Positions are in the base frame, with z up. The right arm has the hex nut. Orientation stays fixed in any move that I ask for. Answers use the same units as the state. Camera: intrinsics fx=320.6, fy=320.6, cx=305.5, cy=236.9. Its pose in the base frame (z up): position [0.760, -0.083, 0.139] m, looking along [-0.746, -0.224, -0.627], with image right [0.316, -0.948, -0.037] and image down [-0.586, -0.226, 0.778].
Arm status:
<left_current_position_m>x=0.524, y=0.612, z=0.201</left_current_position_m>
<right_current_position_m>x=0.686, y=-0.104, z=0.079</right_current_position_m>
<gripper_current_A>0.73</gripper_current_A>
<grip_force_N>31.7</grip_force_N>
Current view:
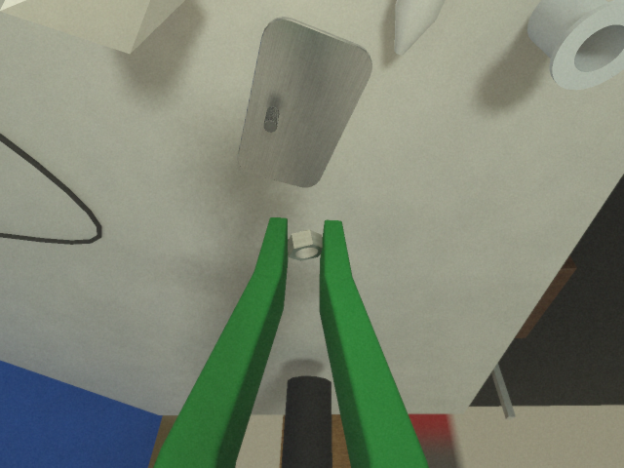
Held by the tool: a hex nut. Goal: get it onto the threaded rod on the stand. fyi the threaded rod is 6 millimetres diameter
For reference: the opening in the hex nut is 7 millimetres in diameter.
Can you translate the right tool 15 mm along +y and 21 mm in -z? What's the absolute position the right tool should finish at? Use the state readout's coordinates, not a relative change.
x=0.686, y=-0.089, z=0.058

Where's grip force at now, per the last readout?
31.7 N
